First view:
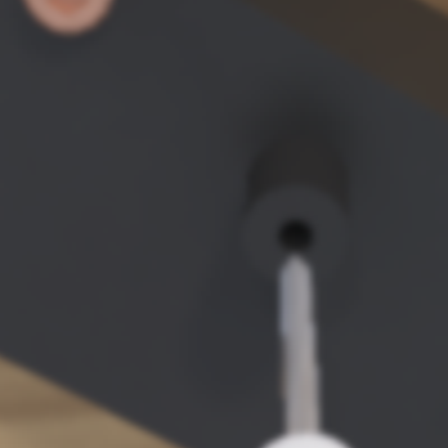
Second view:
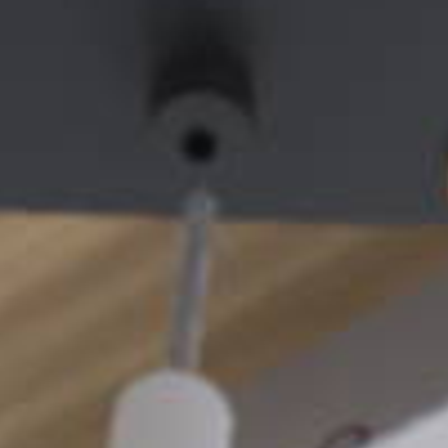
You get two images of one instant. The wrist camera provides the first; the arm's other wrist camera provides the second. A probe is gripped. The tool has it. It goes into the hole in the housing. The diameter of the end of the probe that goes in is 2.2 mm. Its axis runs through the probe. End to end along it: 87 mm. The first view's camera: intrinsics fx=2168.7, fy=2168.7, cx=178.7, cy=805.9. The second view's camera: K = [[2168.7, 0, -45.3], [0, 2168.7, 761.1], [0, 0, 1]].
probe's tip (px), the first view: (294, 257)
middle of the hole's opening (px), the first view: (295, 236)
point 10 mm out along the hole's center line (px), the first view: (293, 295)
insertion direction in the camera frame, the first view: [0.06, -0.65, 0.76]
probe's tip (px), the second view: (202, 185)
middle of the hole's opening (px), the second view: (199, 145)
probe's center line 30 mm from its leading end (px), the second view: (175, 398)
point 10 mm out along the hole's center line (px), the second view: (196, 204)
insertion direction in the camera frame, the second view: [0.11, -0.65, 0.75]
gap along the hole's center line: 5 mm
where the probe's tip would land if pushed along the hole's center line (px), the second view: (204, 154)
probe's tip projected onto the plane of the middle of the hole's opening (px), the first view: (296, 226)
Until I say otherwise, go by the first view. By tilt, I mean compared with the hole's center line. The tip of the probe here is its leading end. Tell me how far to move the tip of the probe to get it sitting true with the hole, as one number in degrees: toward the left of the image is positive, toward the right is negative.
-2°
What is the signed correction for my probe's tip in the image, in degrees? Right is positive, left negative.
2°
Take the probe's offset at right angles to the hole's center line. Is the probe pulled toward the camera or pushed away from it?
pulled
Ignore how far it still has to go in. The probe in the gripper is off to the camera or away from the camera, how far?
To the camera, 1 mm.
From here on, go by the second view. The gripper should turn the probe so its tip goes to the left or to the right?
So the tip goes to the left.
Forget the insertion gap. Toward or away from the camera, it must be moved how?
Toward the camera
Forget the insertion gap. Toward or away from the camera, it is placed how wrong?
Too far away from the camera
